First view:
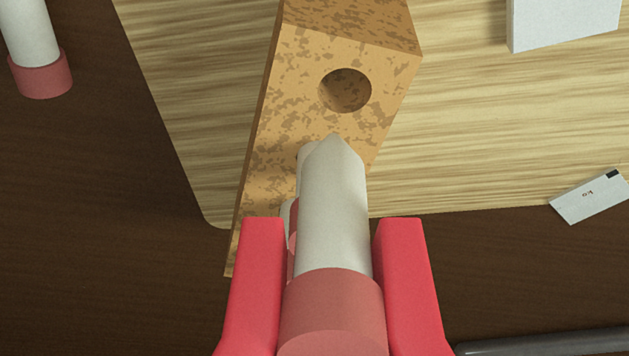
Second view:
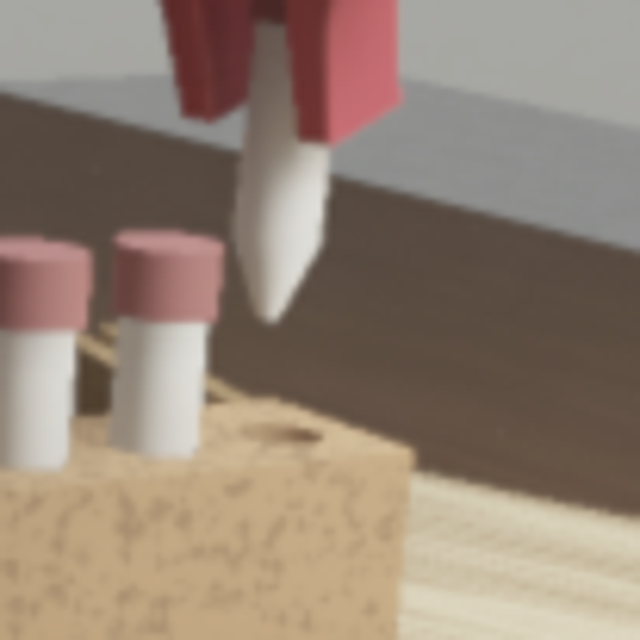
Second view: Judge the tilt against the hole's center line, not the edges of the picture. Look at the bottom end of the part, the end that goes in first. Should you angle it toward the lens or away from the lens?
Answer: away
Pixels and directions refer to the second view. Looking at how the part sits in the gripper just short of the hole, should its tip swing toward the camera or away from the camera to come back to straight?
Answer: Its tip should swing 5° away from the camera.
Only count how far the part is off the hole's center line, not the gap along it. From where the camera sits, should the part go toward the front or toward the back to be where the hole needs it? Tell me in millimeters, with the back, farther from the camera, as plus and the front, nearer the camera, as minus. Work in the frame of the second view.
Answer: -1.5 mm
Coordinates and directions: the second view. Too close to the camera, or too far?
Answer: Too far.
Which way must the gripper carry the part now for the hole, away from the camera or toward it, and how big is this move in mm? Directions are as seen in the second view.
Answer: Toward the camera, 1.5 mm.
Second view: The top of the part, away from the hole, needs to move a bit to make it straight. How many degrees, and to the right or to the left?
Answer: 2° to the left
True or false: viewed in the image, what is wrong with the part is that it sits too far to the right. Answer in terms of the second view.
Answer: False
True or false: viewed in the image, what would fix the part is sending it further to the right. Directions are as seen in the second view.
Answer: True
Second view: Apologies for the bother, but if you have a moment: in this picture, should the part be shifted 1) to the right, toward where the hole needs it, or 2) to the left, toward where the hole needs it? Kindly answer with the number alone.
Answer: 1
